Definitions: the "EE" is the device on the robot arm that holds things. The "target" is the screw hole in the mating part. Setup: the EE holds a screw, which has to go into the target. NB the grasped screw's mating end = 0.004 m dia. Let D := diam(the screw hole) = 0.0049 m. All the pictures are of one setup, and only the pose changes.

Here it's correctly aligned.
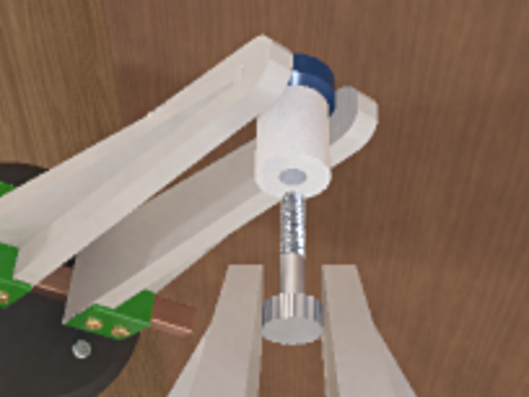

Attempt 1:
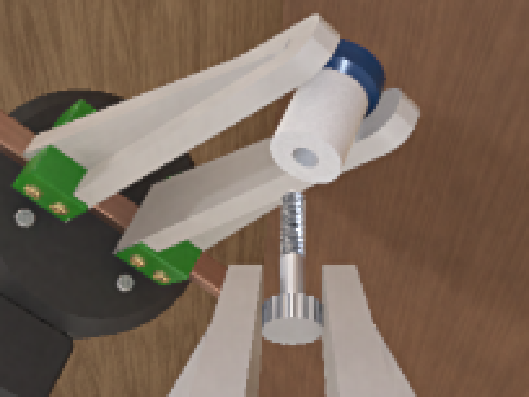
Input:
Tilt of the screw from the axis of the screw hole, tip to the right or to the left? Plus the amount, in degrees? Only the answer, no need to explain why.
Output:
Left, 19°
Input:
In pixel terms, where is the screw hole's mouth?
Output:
[305, 157]

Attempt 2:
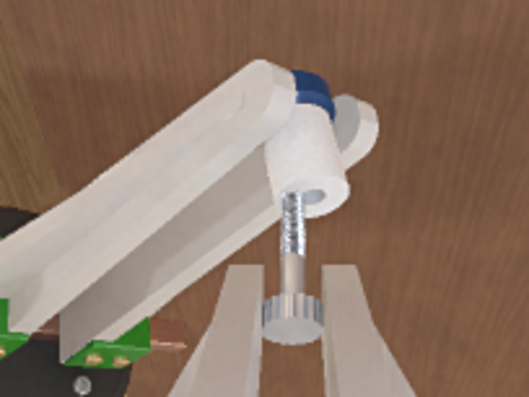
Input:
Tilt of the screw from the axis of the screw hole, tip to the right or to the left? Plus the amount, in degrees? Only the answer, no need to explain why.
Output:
Right, 10°
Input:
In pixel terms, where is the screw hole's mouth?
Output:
[312, 197]

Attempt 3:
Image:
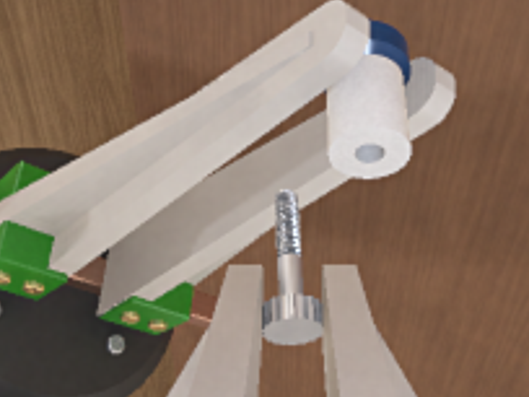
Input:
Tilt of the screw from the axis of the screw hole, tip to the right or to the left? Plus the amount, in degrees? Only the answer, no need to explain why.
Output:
Left, 3°
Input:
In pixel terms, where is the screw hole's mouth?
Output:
[369, 153]

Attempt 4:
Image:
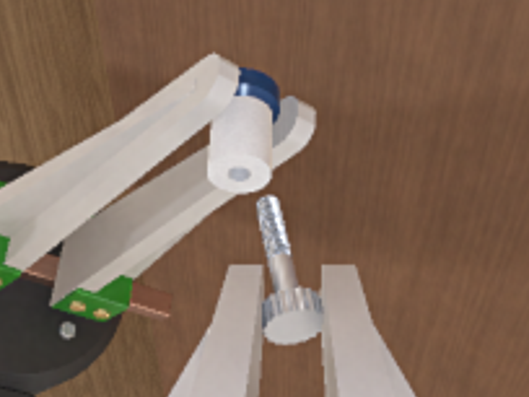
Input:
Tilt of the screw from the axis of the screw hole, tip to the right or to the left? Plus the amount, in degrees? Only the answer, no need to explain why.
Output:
Left, 11°
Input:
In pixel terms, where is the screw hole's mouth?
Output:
[239, 174]
